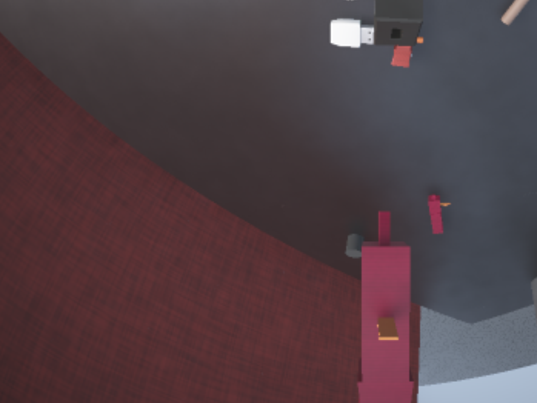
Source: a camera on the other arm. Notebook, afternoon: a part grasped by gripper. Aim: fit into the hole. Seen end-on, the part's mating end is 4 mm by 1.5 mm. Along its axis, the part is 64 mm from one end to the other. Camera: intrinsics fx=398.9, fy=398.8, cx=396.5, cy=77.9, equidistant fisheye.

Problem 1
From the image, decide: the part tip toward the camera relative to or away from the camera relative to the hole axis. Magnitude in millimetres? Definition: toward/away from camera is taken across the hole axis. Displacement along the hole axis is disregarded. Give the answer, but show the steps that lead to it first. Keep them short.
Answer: Leading end at (384, 211), hole at (396, 34)
Gap along the axis ≈ 29.0 mm
Pushed straight in, it lands at (386, 39)
Its miss has a component of 5.5 px away from the camera
Scale that way ≈ 2.47 px/mm
Offset = 5.5 / 2.47 = 2.2 mm
Answer: Away, 2.2 mm
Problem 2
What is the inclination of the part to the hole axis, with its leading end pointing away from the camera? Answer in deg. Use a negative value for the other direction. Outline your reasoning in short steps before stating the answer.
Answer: If it were straight, the part would be seen about 90° from end-on
It's seen about 90° from end-on
Its rear end leans 90 - 90 = 0°
Answer: 0
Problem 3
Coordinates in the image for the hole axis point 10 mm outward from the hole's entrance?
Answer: (396, 91)
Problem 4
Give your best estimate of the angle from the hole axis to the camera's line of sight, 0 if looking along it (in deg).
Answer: 64 degrees
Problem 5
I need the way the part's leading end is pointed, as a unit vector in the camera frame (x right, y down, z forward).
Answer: [0.00, -0.94, 0.33]
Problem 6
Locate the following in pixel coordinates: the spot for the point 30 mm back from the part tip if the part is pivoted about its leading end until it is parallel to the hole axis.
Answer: (384, 388)
